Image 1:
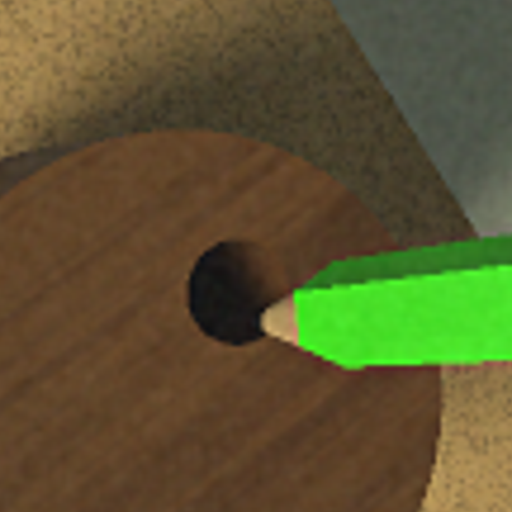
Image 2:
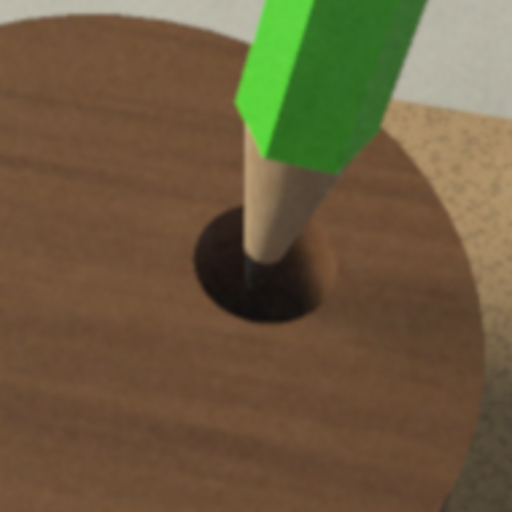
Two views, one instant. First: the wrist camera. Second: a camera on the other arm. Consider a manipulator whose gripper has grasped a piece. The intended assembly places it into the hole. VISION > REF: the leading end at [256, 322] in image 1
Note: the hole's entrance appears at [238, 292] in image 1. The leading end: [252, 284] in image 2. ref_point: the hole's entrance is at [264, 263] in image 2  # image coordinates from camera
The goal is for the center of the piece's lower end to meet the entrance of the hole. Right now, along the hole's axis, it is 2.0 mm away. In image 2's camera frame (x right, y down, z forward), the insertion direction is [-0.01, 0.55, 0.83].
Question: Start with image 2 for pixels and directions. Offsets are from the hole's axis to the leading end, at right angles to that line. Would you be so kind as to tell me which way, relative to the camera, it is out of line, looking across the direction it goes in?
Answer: Toward the camera
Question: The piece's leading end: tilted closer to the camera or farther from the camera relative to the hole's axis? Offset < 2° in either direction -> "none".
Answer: closer
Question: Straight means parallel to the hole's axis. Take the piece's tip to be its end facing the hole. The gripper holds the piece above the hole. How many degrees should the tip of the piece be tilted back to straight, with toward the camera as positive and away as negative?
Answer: -3°
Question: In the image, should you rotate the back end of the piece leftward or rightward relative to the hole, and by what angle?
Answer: Leftward, 3°
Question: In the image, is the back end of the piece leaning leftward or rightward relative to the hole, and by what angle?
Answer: Rightward, 3°
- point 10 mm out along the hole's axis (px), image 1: [270, 294]
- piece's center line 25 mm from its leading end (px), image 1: [349, 313]
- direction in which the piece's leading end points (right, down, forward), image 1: [-0.51, 0.09, 0.85]
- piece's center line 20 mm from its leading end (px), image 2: [300, 137]
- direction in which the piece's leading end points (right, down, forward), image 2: [-0.08, 0.58, 0.81]
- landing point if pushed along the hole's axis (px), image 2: [249, 297]
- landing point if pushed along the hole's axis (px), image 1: [250, 321]
